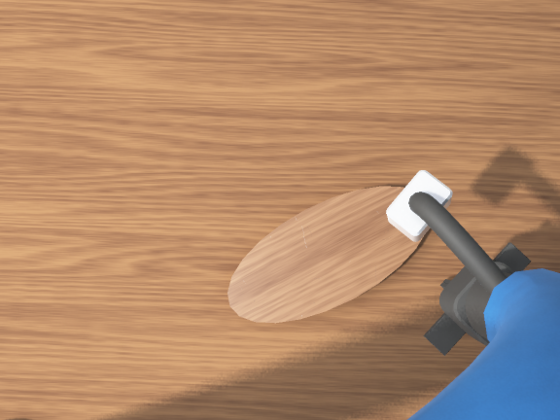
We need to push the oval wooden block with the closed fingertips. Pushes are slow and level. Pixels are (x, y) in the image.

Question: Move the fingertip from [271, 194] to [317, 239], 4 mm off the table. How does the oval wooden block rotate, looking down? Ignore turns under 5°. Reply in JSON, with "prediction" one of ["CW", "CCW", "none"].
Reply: {"prediction": "none"}
